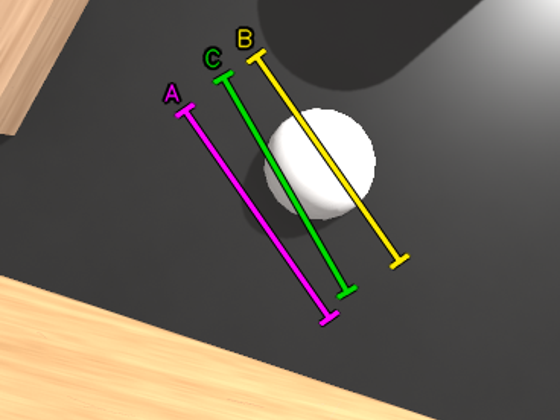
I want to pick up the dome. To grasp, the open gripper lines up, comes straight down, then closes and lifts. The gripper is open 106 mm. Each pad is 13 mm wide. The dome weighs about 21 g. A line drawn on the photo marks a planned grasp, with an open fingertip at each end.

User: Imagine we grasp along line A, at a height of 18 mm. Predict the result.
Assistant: The fingers miss it, and close on air.
